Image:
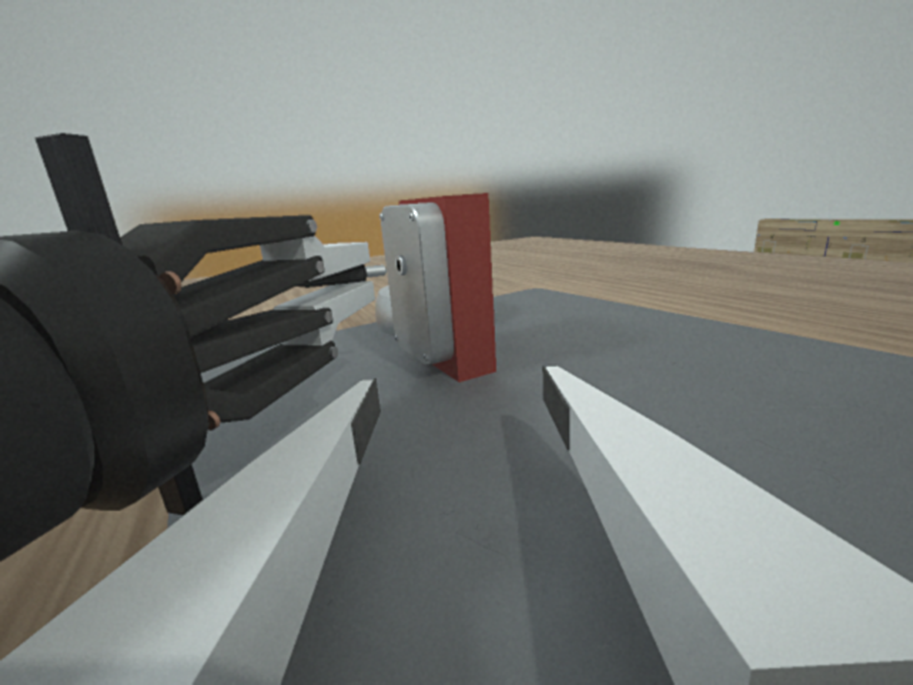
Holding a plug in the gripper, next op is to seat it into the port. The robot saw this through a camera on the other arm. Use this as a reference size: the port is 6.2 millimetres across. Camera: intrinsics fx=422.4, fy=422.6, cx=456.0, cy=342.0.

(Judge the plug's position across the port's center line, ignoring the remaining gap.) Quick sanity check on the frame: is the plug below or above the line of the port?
Below
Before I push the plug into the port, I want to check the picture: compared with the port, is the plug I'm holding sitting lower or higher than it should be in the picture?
lower
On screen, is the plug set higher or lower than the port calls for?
lower
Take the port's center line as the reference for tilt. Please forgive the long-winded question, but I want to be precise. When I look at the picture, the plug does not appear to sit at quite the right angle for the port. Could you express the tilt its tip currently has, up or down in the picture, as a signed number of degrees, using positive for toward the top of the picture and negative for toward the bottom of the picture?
-2°
